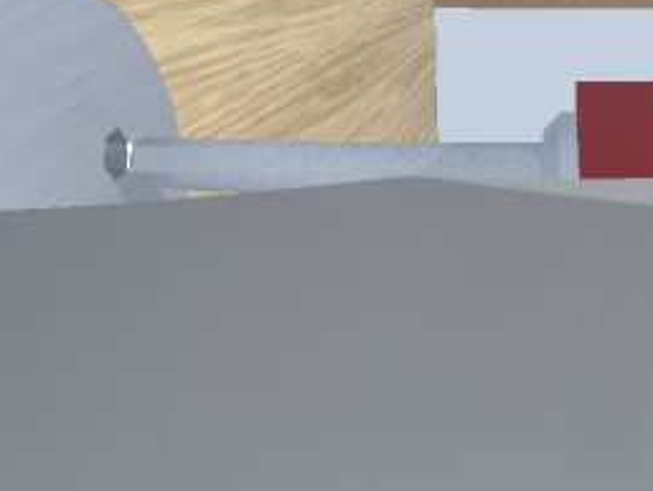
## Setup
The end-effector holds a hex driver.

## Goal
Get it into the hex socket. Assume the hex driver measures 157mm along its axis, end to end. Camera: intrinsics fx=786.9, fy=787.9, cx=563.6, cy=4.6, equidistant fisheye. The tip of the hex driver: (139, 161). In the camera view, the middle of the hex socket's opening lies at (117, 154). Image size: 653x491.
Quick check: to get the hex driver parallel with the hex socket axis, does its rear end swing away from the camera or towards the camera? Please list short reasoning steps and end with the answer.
If it were straight, the hex driver would be seen about 59° from end-on
It's seen about 57° from end-on
Its rear end leans 59 - 57 = 2° towards the camera, so its tip points away from the camera
Final answer: away
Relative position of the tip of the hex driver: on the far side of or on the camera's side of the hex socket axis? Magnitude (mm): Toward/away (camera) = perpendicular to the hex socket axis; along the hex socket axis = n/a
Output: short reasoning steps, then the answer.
Tip at (139, 161), hex socket at (117, 154)
Gap along the axis ≈ 5.7 mm
Pushed straight in, it lands at (116, 159)
Its miss has a component of 1.3 px towards the camera
Scale that way ≈ 2.58 px/mm
Offset = 1.3 / 2.58 = 0.5 mm
Final answer: camera's side, 0.5 mm
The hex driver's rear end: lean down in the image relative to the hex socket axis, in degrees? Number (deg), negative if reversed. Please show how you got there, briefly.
Tip at (139, 161)
50 mm back along its center line: (379, 170)
If it were straight, that would be at (381, 175)
The difference has a component of 5.4 px up in the image
At about 5.59 px/mm, that's 5.4 / 5.59 = 1.0 mm
Its rear end leans asin(1.0 / 50) = 1° that way, so its tip points down in the image
Final answer: -1
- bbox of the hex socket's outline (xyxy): [104, 129, 129, 179]
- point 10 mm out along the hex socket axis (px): (159, 157)
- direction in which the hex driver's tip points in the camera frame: [-1.00, 0.02, 0.03]
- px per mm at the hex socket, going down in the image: 5.0
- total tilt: 2°
